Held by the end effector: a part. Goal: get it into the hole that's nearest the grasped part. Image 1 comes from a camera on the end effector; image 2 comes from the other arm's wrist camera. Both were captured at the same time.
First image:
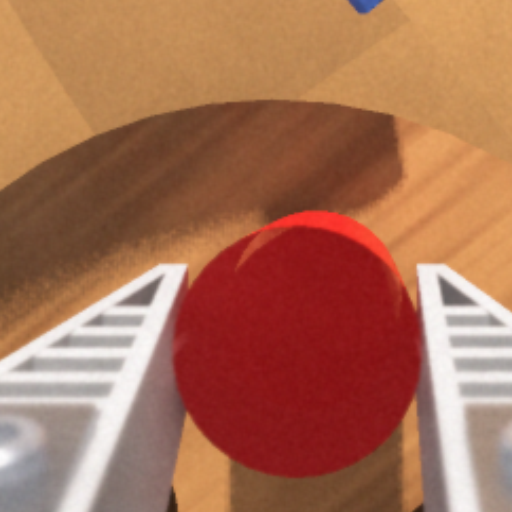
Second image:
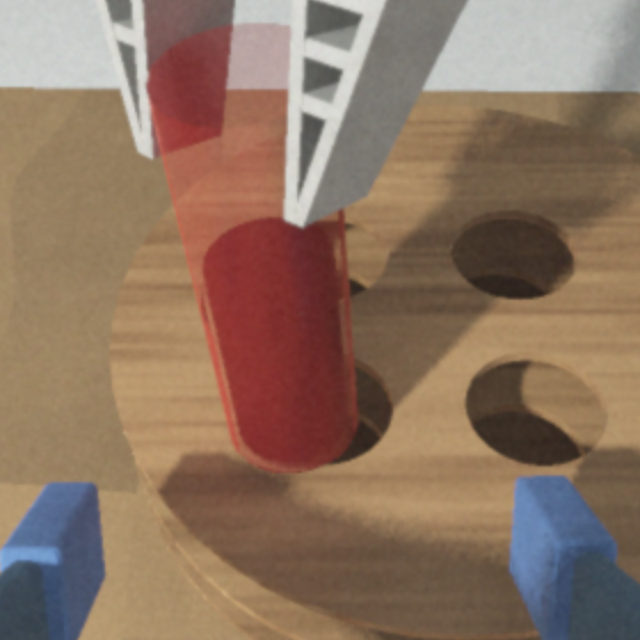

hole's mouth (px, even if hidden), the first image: (308, 347)
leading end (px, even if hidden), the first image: (316, 295)
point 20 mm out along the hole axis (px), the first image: (285, 363)
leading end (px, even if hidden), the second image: (293, 424)
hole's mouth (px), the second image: (323, 406)
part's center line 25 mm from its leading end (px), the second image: (275, 309)
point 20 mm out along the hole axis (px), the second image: (321, 324)
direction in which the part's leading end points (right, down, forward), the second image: [0.09, 0.62, 0.78]
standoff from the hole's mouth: 1.0 mm
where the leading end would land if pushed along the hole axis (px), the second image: (293, 428)
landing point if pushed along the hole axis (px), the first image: (317, 295)

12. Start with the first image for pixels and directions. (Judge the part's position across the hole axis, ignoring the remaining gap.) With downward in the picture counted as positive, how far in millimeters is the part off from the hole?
-6.2 mm

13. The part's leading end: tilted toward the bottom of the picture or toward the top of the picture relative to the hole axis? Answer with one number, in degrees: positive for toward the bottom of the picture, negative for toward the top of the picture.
-1

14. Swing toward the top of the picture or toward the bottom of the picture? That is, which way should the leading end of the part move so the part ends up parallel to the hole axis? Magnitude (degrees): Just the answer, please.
1 degree down

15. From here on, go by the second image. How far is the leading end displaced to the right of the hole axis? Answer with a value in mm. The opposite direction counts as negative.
-4.9
